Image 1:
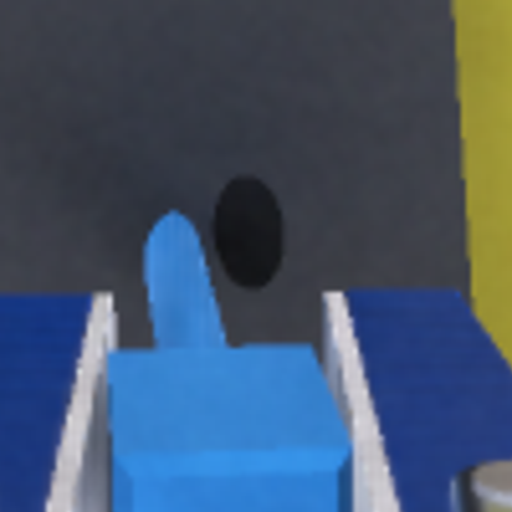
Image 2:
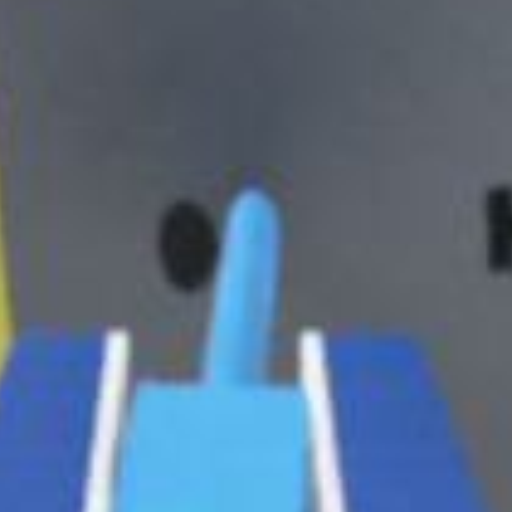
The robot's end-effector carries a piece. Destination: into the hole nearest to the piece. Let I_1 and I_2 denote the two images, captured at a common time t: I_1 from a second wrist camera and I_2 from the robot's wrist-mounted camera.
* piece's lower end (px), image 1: (173, 263)
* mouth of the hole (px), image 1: (249, 233)
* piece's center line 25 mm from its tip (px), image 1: (189, 342)
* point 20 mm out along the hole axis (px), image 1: (262, 290)
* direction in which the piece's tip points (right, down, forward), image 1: [-0.05, -0.17, 0.98]
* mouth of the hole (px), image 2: (187, 247)
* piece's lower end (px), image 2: (253, 233)
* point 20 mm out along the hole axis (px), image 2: (177, 326)
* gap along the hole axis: 1.5 mm
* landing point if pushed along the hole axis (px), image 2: (253, 227)
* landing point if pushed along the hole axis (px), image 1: (173, 259)

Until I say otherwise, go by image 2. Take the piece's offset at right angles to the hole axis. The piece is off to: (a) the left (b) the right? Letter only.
b

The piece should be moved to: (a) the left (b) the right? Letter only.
a

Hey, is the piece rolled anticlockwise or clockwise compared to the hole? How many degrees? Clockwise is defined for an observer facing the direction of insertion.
4° clockwise

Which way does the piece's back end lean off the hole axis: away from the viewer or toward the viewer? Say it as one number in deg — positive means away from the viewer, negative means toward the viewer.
0

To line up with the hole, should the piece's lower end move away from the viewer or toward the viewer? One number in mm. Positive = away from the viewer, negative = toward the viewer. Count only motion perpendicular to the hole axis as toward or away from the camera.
+2.8

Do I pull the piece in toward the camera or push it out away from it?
Push it out away from the camera, 2.8 mm.

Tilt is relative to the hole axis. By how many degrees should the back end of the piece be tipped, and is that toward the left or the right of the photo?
2°, toward the right.

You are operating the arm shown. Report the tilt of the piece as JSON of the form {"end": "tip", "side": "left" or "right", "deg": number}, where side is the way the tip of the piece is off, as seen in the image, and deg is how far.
{"end": "tip", "side": "right", "deg": 2}

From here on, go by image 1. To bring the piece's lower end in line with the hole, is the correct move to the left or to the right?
right

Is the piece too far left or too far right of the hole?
left
